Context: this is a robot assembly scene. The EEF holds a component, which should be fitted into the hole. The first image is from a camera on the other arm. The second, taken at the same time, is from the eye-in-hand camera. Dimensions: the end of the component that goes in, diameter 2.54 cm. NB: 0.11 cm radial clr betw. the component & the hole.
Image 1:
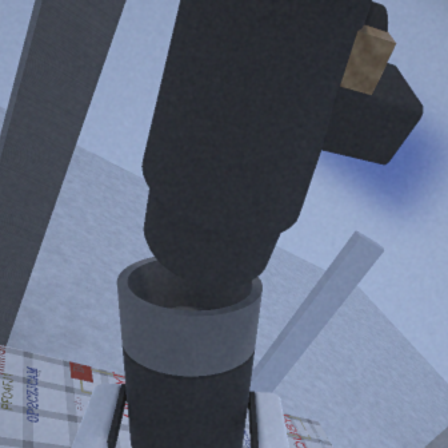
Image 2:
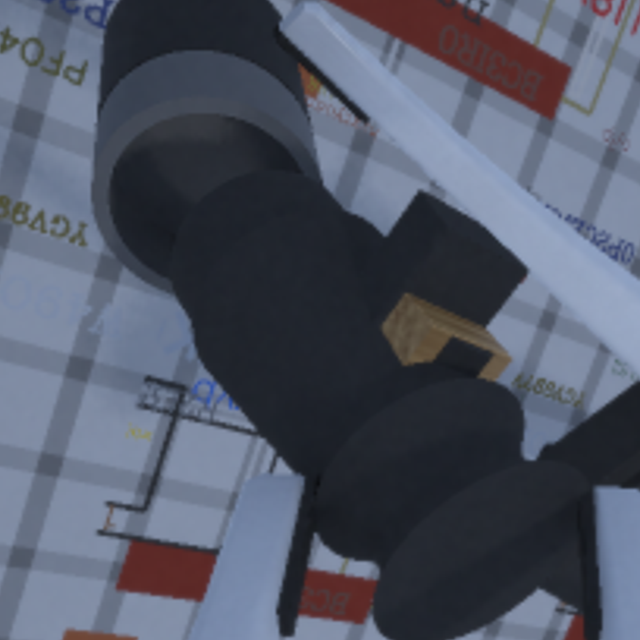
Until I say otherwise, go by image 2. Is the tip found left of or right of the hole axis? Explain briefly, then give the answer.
Tip at (257, 250), hole at (212, 206)
Gap along the axis ≈ 9.9 mm
Pushed straight in, it lands at (252, 212)
Its miss has a component of 40.1 px right
Scale that way ≈ 7.22 px/mm
Offset = 40.1 / 7.22 = 5.6 mm
So: Right

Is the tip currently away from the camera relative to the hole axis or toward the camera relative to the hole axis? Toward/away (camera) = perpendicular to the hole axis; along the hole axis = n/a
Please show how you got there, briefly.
Image 2: tip at (257, 250), hole at (212, 206)
Image 1: tip at (206, 244), hole at (190, 281)
Let g be the gap along the axis, d the offset away from image 2's camera, and s the offset to the right in image 2
s ≈ 5.6 mm
In image 2 it looks 5.7 mm out along the axis: 0.5 g + 0.87 d - 0.03 s = 5.7
In image 1 it looks 7.1 mm out along the axis: 0.91 g - 0.28 d - 0.3 s = 7.1
Solving: g = 10.0 mm, d = 1.0 mm
So: Away

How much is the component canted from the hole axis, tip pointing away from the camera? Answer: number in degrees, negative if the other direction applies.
-4

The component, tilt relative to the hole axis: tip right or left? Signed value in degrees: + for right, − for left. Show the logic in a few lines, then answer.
Tip at (257, 250)
50 mm back along its center line: (440, 496)
If it were straight, that would be at (287, 511)
The difference has a component of 157.5 px right
At about 9.18 px/mm, that's 157.5 / 9.18 = 17.2 mm
Its tail end leans asin(17.2 / 50) = 20° that way, so its tip points left
So: -20

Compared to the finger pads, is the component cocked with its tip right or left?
Left
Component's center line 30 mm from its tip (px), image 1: (254, 77)
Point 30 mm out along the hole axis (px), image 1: (194, 123)
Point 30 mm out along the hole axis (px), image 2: (220, 334)
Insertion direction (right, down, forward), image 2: [-0.22, -0.71, 0.67]
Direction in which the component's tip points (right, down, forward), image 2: [-0.53, -0.68, 0.51]
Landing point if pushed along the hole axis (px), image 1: (204, 291)

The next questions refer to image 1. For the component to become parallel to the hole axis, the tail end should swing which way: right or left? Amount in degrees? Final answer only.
Left, 11°

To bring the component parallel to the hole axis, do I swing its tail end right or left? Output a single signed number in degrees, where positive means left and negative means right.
11
